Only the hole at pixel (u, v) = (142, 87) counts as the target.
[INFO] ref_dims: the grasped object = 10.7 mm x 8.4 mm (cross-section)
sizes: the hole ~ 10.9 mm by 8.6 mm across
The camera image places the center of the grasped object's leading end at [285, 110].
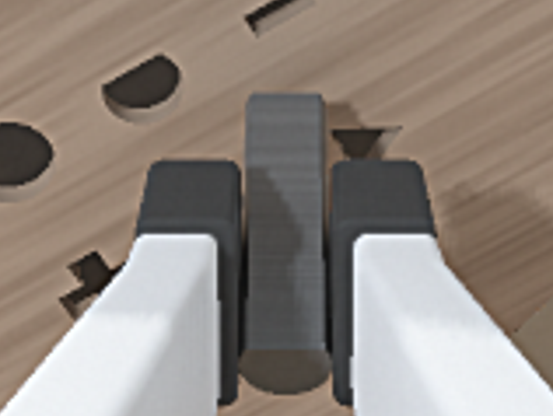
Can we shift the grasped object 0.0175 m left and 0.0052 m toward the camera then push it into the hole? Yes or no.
No. Tilt the grasped object's tail end 10.8° right and 13.3° toward the camera, pivoting on its tip. Roll it 27.5° counterclockwise, as seen from its tail end. Then make that move, and push it straight in.
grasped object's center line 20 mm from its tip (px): [285, 221]
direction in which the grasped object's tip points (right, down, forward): [0.00, -0.70, 0.71]
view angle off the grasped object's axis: 43.0°
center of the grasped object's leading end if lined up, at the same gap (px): [146, 107]
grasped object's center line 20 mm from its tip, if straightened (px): [310, 187]
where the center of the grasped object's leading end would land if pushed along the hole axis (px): [279, 90]
